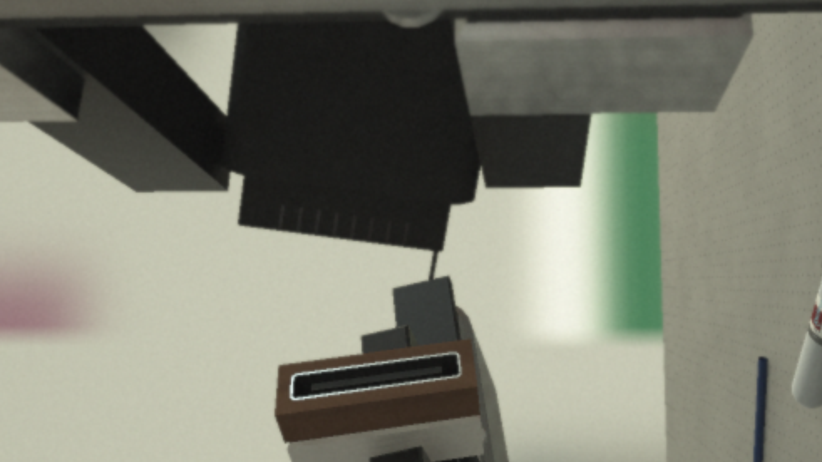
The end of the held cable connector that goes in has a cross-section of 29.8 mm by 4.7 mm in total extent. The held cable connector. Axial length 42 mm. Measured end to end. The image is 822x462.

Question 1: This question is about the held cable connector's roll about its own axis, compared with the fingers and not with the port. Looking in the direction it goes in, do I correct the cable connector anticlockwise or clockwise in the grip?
clockwise
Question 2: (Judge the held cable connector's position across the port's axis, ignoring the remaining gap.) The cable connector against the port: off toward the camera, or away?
toward the camera
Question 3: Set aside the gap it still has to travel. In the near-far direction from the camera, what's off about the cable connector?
It's too near the camera.
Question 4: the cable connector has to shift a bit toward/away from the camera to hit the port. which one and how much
away, 4.0 mm
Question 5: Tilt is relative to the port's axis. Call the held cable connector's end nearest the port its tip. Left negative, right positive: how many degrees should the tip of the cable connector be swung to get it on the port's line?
20°
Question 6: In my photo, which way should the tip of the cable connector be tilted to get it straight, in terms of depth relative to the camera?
Away from the camera
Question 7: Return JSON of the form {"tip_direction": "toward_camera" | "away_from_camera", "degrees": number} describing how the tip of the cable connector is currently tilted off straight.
{"tip_direction": "toward_camera", "degrees": 23}
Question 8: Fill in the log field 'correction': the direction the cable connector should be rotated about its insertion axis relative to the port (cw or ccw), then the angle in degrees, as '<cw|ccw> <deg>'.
ccw 2
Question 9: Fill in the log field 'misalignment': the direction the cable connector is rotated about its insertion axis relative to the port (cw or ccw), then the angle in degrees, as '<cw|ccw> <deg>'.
cw 2
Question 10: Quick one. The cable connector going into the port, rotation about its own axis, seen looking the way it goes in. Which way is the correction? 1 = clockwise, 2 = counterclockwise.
2
